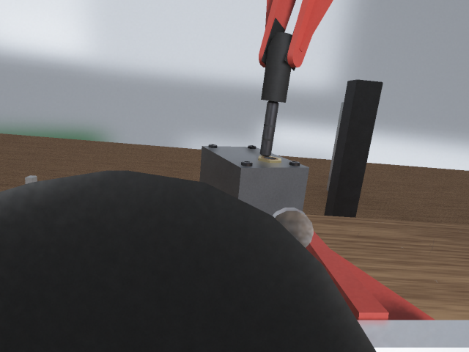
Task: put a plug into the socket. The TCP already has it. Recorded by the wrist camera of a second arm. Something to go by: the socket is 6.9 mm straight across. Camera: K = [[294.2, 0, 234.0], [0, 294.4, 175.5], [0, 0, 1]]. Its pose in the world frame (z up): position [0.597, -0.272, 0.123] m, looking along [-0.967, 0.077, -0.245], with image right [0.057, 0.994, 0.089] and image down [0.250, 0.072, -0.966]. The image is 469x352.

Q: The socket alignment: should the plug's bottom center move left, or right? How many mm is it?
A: 2.7 mm right
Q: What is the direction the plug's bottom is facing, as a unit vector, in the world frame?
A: [-0.03, -0.03, -1.00]
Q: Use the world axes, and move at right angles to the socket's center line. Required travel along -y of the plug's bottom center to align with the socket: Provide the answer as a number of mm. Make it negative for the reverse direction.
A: -1.8
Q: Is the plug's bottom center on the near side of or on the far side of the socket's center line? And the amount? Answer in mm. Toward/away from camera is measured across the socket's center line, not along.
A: Hard to tell from this view: somewhere between 2.0 mm to the near side and 12.0 mm to the far side. A closer look or another angle would help.
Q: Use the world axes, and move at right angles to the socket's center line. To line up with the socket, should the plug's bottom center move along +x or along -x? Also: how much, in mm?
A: 5.0 mm +x
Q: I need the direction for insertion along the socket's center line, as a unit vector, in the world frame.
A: [0.00, 0.00, -1.00]
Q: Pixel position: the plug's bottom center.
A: x=265, y=155
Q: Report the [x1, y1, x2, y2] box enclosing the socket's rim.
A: [263, 156, 276, 159]
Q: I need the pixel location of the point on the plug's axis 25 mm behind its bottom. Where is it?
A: x=271, y=110
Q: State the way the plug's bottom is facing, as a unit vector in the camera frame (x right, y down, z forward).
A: [-0.12, 0.96, 0.27]
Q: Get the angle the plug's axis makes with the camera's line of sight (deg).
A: 79
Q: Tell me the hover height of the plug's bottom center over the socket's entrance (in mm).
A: 0.2
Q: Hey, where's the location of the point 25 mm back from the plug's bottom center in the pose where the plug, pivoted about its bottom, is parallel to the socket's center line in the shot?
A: x=270, y=110
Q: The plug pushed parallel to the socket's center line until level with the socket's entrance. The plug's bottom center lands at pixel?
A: x=265, y=156
